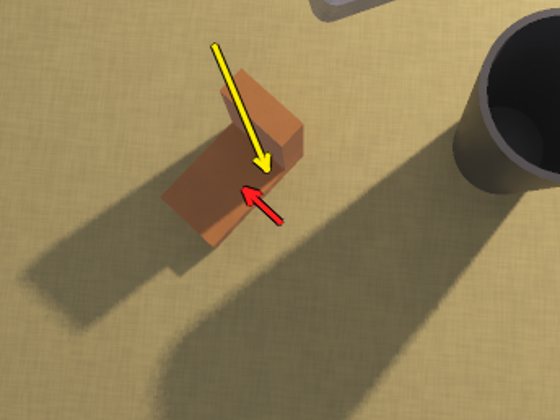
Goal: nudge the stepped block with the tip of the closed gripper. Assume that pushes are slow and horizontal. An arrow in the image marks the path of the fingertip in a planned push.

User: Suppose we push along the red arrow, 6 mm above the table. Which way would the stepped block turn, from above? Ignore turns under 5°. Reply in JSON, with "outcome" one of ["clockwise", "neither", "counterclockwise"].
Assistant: {"outcome": "clockwise"}
